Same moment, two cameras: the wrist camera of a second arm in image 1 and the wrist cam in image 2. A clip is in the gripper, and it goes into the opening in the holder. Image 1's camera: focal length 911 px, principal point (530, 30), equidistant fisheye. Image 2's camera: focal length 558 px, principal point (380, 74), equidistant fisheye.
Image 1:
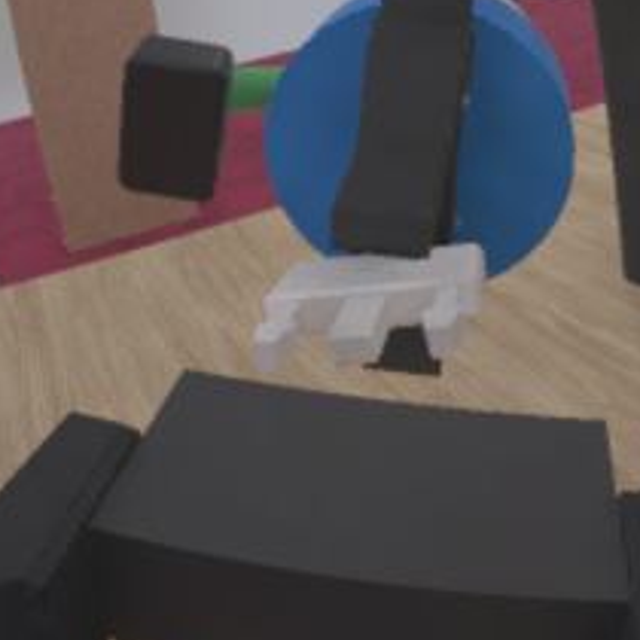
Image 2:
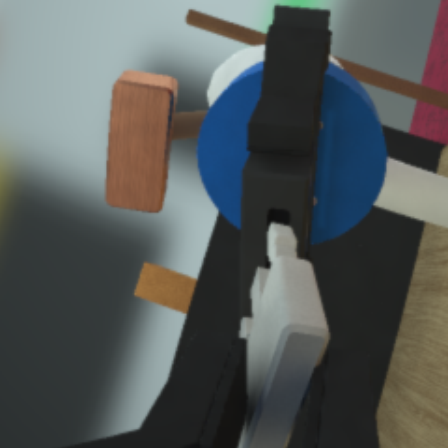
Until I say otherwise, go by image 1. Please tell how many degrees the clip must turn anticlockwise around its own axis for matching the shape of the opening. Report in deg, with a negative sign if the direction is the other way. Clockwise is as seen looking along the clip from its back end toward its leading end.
+13

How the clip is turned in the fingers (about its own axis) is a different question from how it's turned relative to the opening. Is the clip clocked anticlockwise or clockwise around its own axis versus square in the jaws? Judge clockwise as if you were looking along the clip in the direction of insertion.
clockwise

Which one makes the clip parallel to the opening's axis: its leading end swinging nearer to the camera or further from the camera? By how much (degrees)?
10 deg further

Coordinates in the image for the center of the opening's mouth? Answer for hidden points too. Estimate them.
(400, 463)

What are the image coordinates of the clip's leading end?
(351, 350)

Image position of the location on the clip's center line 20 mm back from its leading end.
(370, 309)

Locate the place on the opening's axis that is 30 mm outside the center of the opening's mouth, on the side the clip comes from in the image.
(423, 347)

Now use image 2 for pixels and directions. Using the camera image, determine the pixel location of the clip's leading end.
(264, 279)

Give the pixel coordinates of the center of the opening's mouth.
(276, 264)

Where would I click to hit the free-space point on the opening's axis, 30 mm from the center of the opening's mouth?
(264, 326)

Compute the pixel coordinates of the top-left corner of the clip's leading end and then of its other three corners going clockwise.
(271, 222), (292, 227), (259, 330), (239, 327)

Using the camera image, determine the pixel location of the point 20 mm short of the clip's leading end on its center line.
(270, 330)

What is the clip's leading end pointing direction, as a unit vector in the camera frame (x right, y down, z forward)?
[-0.23, -0.21, 0.95]

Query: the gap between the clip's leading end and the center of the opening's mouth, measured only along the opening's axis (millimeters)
25.3

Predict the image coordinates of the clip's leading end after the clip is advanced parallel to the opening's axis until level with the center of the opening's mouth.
(275, 232)

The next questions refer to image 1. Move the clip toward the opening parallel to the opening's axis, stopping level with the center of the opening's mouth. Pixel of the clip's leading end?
(319, 448)
